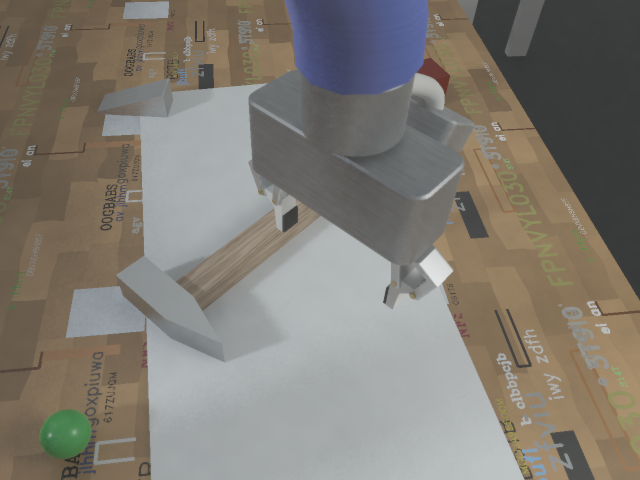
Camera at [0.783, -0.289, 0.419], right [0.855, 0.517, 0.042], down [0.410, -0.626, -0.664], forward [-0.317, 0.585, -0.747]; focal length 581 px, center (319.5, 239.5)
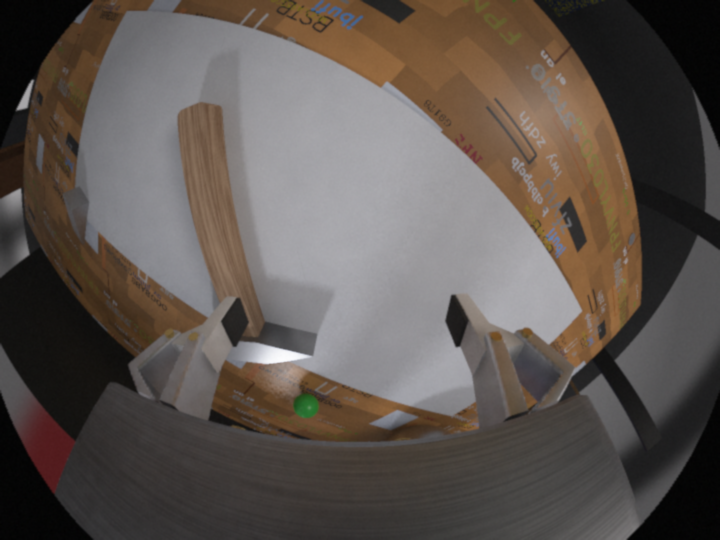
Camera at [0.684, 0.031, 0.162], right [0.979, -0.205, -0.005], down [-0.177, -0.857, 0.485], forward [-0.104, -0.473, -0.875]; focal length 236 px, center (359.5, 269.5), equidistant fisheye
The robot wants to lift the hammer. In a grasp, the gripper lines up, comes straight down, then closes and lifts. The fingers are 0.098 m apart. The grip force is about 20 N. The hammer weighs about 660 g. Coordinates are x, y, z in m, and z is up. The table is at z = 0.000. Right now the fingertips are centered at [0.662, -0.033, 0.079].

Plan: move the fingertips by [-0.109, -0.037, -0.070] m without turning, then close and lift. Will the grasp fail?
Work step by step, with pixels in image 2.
Open fingertips: [203, 307] and [293, 310]
Their height above the table: 0.009 m
Way in: clear.
The fingers overlap it by 0.013 m from their tips.
Width at the pads: 0.026 m
Once gripped, the pads press on it head-on.
Weight: about 660 g
Center of mass: [246, 332], 0.026 m horizontally from the middle of where it's gripped
The pads can hold that.
Answer: No

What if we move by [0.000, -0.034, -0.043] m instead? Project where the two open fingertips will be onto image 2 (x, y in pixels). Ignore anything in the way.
[289, 309] and [429, 306]

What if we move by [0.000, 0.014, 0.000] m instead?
[232, 286] and [447, 283]

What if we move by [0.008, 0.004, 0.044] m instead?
[214, 376] and [505, 373]

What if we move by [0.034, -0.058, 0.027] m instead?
[337, 416] and [507, 397]
